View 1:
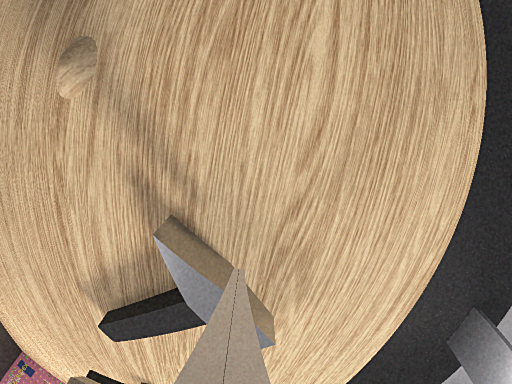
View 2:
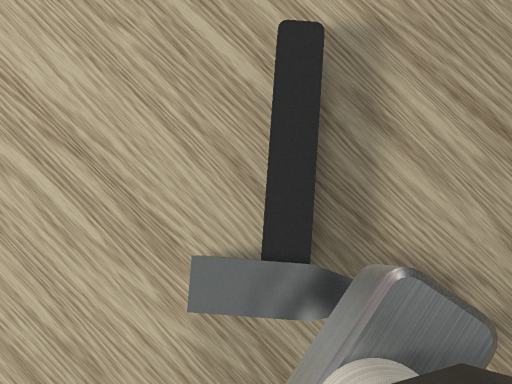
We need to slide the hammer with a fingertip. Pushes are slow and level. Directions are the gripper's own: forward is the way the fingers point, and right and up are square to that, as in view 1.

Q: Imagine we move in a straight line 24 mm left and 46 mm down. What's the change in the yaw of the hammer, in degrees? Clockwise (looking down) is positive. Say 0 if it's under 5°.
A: -16
